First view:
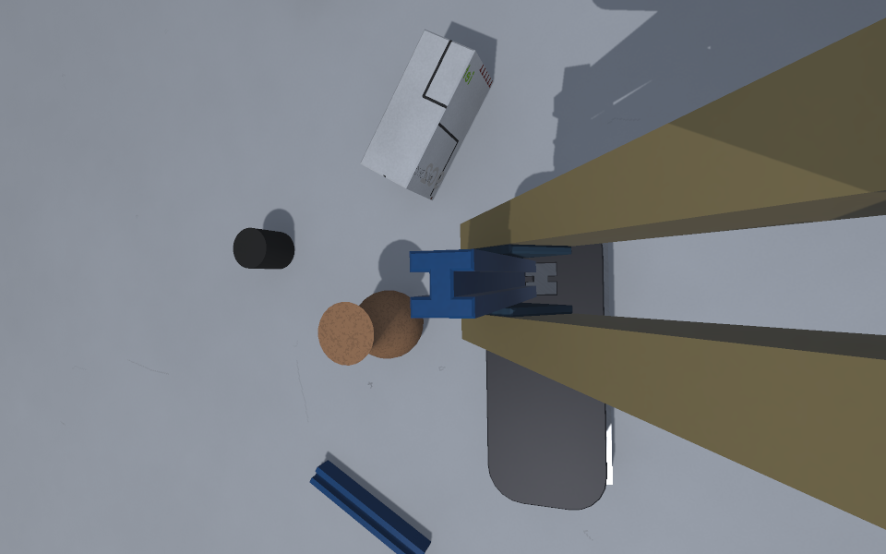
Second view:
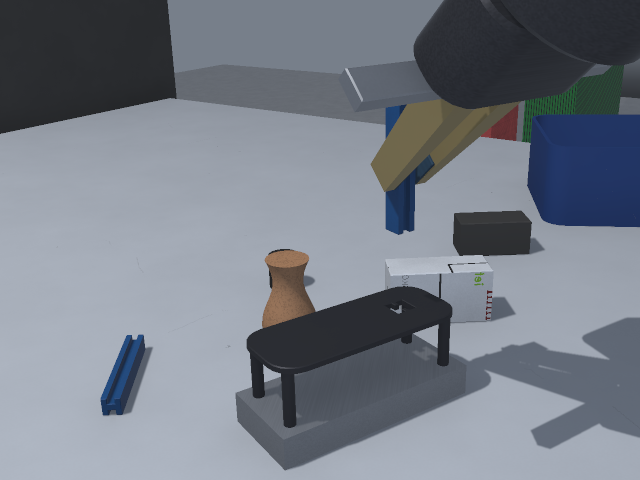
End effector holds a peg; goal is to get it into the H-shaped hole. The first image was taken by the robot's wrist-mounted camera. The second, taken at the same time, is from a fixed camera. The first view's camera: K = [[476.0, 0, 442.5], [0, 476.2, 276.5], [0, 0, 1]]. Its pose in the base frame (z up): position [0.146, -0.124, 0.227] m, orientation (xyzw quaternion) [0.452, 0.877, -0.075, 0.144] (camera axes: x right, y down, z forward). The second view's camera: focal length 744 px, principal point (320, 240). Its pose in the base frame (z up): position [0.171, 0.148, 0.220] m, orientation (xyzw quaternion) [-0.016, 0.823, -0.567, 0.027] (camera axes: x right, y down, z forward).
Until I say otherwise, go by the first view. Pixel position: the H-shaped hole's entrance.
(540, 278)
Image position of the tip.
(518, 279)
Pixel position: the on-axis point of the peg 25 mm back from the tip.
(496, 280)
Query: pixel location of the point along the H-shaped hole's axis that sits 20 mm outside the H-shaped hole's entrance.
(530, 279)
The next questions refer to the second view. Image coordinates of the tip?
(399, 230)
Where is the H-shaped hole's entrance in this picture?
(400, 306)
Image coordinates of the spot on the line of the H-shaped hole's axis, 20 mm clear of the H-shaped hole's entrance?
(400, 262)
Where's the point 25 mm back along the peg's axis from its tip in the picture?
(400, 171)
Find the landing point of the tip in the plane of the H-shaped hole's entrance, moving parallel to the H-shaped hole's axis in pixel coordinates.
(399, 305)
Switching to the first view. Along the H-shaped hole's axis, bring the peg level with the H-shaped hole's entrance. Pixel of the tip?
(537, 278)
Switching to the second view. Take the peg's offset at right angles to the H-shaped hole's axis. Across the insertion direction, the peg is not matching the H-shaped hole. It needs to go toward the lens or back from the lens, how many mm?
Toward the lens, 0.6 mm.
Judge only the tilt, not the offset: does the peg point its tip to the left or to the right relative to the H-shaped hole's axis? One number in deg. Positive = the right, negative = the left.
0.2
